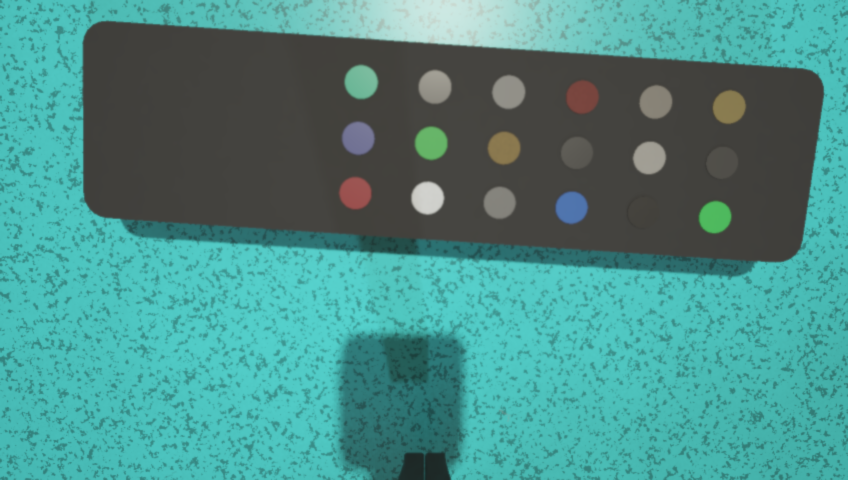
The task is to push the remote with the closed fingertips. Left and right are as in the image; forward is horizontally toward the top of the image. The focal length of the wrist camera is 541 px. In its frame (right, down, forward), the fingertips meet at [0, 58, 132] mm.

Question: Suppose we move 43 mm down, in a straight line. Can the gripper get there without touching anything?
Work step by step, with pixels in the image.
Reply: Path of the gripper's tip: [424, 476] to [424, 403]
Height above the table: 12 mm to -31 mm
After 13 mm, a finger hits the table at [441, 429].
Answer: No
